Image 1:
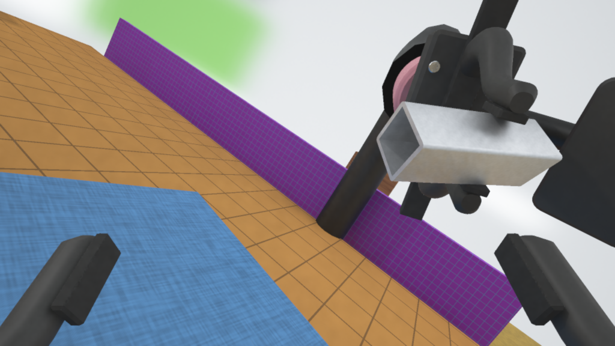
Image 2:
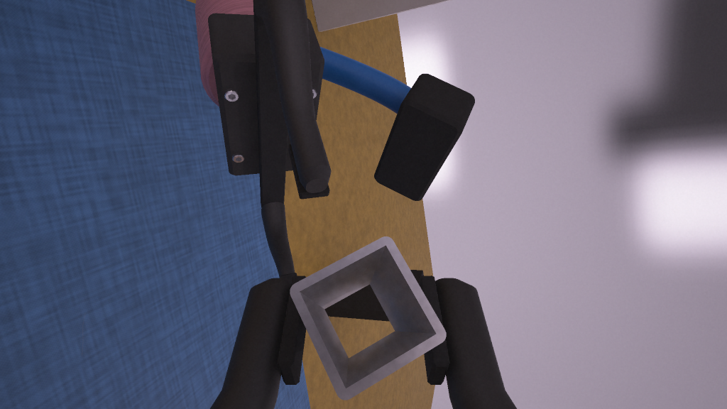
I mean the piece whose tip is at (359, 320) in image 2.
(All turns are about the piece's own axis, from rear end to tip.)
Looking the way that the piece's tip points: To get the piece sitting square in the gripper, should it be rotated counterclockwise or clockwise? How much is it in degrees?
29° clockwise

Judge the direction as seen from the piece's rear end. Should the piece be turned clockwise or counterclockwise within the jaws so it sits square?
Clockwise

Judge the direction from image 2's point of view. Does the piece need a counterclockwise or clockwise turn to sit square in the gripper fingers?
Clockwise

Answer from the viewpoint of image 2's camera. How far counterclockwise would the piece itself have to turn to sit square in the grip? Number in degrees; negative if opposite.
-29
